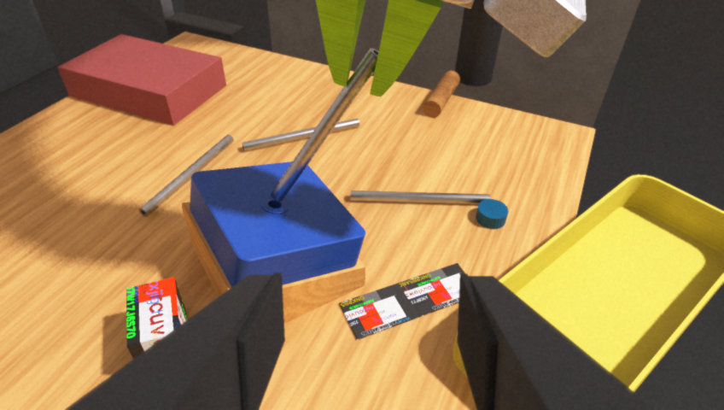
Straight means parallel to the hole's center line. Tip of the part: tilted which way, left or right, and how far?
20° to the left
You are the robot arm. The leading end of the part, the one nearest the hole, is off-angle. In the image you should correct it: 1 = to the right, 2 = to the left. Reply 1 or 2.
1
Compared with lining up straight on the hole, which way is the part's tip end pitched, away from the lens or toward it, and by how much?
Away from the lens, 6°
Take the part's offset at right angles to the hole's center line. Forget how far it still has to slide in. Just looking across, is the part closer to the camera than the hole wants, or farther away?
farther away
